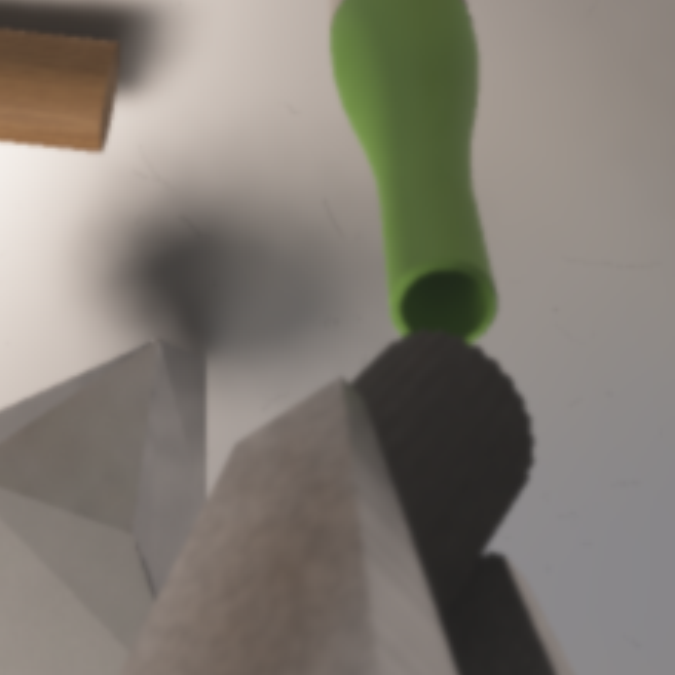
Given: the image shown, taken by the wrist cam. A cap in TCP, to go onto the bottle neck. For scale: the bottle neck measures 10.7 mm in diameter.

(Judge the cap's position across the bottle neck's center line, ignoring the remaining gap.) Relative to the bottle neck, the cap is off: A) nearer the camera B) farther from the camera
B

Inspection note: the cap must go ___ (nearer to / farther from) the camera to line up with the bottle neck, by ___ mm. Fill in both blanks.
Nearer to, 1.0 mm

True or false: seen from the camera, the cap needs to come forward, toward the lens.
True

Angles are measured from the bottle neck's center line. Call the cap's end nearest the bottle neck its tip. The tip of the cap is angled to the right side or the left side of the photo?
It is angled to the right side.

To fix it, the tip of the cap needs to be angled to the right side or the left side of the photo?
It needs to be angled to the left side.

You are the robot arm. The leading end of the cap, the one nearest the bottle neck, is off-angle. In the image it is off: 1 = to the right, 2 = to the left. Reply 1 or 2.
1

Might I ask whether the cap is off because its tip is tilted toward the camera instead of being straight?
No

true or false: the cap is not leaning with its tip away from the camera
false

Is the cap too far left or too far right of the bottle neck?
left

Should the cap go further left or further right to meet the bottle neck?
right

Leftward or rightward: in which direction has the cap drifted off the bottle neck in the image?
Leftward
